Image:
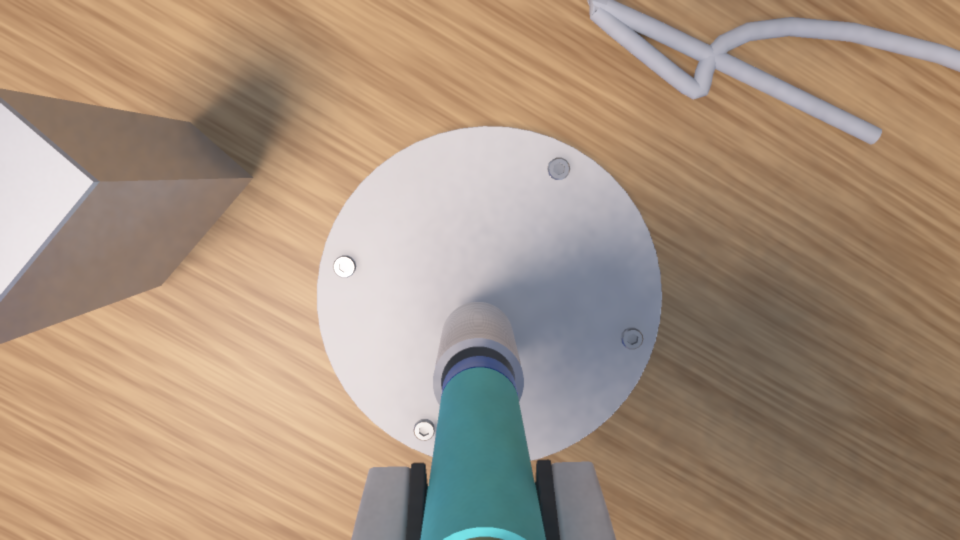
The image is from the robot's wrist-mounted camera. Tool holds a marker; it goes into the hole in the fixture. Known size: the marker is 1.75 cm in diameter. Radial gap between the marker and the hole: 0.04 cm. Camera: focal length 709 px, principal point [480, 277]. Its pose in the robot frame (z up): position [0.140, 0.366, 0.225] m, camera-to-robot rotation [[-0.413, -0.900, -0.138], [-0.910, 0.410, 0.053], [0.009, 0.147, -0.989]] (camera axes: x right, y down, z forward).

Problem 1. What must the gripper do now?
It's lined up and straight, so slide it straight in.
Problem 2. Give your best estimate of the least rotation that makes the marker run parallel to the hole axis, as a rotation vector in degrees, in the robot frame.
[0, 0, 0]
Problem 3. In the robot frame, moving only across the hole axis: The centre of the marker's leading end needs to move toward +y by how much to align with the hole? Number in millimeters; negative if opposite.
0
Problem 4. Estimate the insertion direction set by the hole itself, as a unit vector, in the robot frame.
[0.00, 0.00, -1.00]
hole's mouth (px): [478, 382]
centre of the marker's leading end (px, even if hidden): [479, 390]
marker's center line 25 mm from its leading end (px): [480, 429]
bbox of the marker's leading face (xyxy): [446, 359, 512, 422]
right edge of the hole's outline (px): [515, 381]
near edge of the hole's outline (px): [477, 346]
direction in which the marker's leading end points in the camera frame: [-0.01, -0.15, 0.99]
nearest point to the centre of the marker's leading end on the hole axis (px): [478, 389]
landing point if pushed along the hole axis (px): [479, 383]
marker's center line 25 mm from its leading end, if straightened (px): [480, 428]
